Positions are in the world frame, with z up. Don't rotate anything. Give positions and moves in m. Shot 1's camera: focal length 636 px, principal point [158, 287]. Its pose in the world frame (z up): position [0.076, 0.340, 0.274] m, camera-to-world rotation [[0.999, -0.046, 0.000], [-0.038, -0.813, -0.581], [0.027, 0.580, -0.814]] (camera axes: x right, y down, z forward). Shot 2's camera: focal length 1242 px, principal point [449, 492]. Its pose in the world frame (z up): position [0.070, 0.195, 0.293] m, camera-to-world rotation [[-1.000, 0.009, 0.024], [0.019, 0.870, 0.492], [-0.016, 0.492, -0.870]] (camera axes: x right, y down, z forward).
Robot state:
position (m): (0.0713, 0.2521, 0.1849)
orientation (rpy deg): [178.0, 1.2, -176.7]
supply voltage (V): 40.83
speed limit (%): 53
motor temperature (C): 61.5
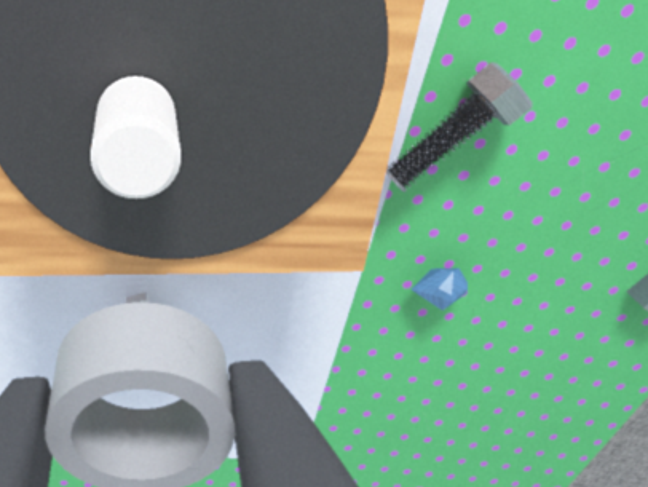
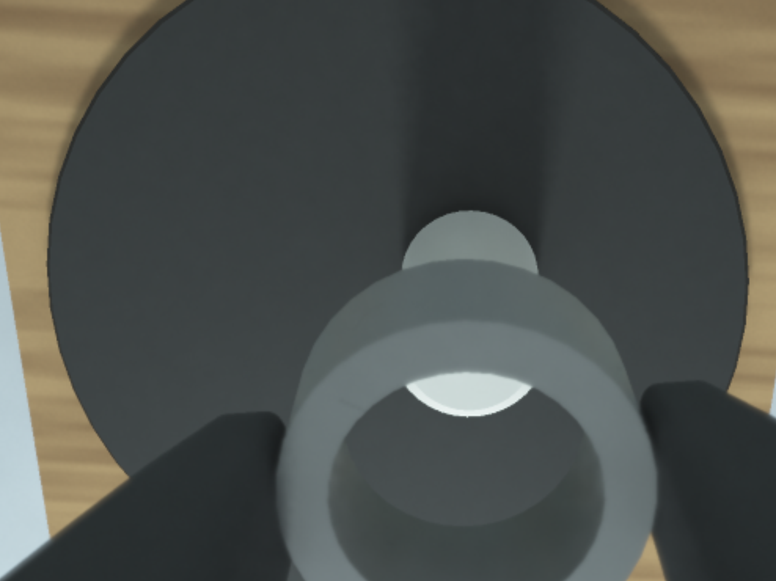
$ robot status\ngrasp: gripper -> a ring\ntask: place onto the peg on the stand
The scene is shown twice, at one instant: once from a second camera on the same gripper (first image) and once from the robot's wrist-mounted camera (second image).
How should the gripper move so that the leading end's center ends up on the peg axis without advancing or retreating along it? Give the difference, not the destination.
(-0.0002, 0.0181, 0.0000)
